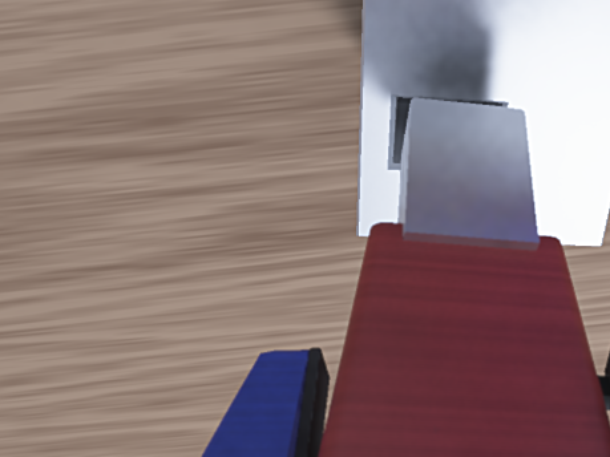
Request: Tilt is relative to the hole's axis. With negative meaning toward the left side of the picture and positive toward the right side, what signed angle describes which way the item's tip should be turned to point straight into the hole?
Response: -1.6°

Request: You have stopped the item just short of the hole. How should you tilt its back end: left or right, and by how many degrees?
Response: Right, 1.6°

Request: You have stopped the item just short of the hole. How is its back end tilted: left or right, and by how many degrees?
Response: Left, 1.6°

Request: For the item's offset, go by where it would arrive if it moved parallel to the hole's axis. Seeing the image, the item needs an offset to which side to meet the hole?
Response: The left

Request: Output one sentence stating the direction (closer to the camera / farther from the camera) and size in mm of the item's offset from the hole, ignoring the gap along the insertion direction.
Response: The item is 8 mm closer to the camera.

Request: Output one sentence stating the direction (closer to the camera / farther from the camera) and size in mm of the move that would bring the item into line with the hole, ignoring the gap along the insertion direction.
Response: Move it 8 mm farther from the camera.

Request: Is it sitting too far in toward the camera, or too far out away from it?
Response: Too far in toward the camera

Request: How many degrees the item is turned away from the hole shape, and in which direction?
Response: 4.2° clockwise

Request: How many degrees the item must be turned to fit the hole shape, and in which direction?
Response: 4.2° counterclockwise

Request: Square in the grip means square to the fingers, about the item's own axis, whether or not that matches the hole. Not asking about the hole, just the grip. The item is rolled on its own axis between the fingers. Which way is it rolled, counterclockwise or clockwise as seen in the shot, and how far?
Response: Clockwise, 10.3°

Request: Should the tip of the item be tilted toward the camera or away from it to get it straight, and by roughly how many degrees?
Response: Away from the camera, 15.0°

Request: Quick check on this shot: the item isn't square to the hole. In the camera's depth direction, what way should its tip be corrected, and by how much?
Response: Away from the camera, 15.0°

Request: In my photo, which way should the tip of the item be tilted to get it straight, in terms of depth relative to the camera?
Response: Away from the camera
